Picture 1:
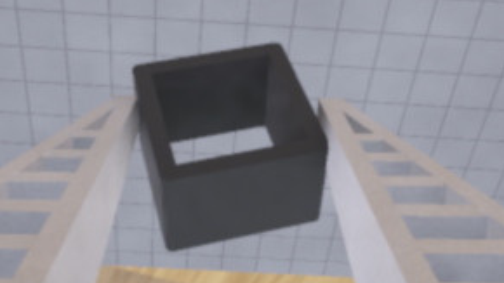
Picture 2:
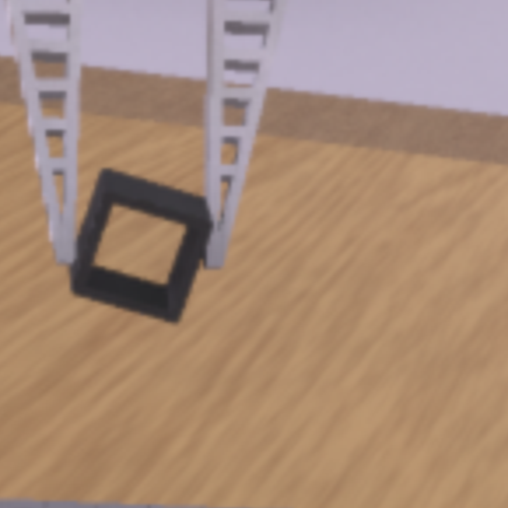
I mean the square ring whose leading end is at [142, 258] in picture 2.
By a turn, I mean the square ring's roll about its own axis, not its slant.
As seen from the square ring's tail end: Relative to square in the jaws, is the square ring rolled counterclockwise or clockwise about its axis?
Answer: Counterclockwise
